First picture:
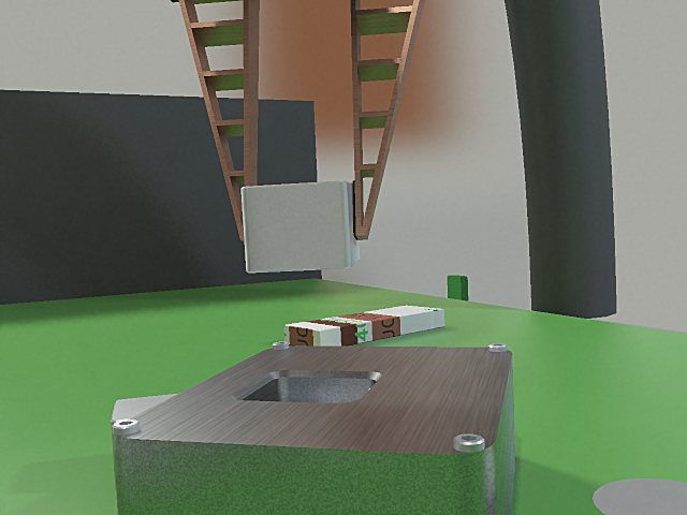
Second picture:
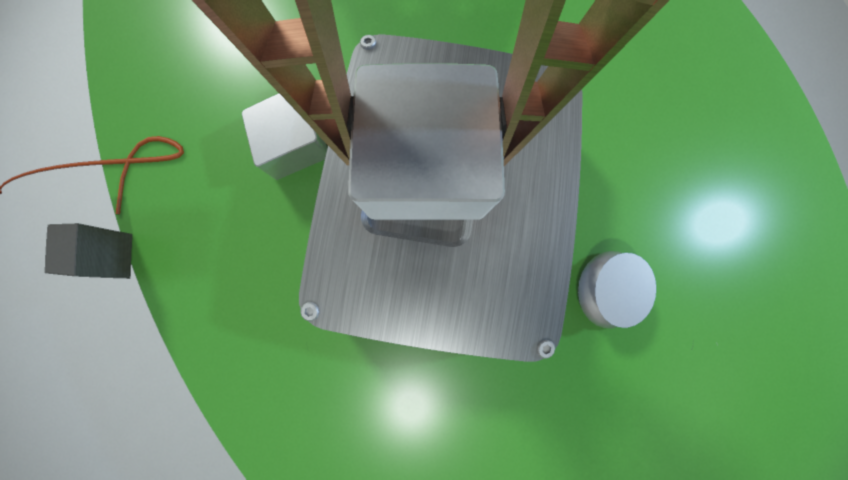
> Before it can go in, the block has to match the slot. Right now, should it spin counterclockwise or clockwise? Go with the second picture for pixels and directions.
clockwise
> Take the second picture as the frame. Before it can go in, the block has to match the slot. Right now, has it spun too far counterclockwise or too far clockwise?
counterclockwise
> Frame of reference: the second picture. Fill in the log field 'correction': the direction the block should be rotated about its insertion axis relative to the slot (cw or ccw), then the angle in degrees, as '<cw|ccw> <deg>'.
cw 9
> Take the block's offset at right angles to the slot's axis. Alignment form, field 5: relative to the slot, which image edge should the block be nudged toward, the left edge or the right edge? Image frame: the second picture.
Left edge
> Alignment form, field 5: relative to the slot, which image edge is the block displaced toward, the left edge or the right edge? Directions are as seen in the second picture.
Right edge
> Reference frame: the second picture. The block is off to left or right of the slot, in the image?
Right
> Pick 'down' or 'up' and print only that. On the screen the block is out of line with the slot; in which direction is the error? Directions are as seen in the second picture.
down
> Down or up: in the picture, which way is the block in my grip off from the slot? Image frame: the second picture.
down
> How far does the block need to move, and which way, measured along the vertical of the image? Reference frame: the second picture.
2.7 mm toward the top
